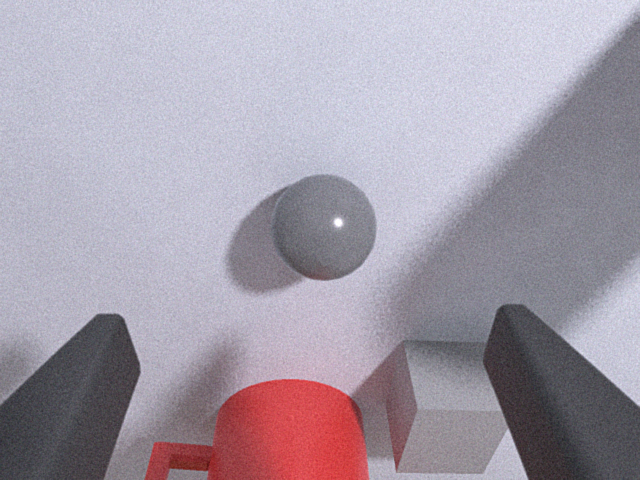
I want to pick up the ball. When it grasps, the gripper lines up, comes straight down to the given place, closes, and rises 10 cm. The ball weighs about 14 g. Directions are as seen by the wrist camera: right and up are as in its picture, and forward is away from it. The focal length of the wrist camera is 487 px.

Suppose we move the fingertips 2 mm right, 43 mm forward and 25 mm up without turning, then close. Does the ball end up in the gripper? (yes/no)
no
